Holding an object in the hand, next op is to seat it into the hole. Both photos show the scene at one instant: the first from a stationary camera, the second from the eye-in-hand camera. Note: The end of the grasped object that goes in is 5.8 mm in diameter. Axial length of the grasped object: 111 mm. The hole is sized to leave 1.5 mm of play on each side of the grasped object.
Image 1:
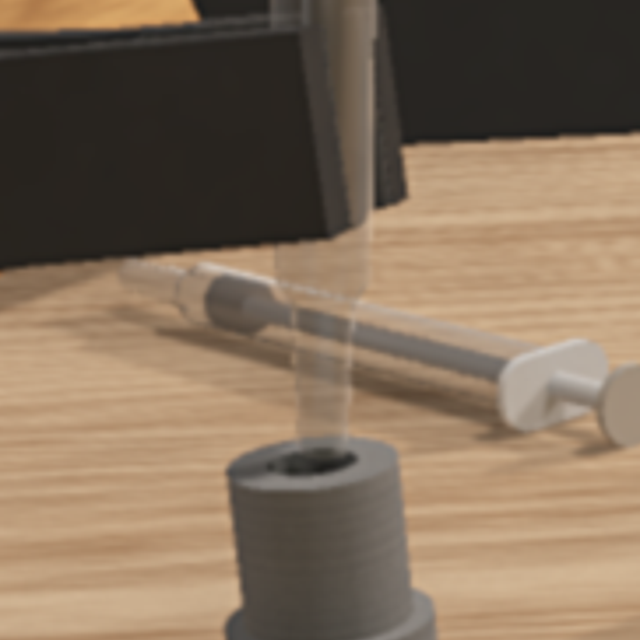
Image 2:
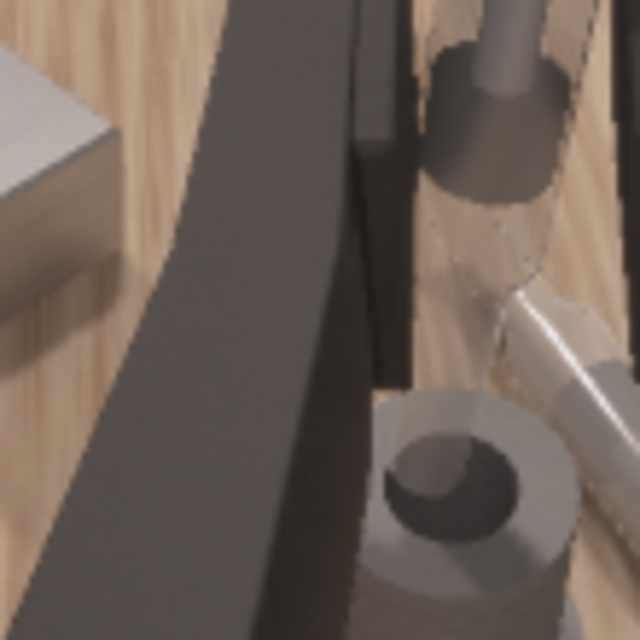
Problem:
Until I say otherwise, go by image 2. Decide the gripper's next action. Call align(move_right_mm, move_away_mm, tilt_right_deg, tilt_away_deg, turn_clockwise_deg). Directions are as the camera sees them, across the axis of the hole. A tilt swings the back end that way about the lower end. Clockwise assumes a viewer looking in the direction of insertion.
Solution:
align(1.7, -0.5, -4, -8, 0)
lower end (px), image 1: [322, 449]
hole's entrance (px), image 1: [312, 462]
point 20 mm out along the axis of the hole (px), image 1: [290, 264]
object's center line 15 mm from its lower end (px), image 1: [322, 307]
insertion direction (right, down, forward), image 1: [0.03, 0.94, 0.33]
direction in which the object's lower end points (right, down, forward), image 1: [-0.10, 0.90, 0.42]
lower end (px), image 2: [426, 470]
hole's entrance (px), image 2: [451, 486]
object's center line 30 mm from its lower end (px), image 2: [501, 79]
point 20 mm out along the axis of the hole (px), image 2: [474, 264]
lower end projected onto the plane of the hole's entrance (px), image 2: [425, 478]
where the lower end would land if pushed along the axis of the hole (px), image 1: [323, 456]
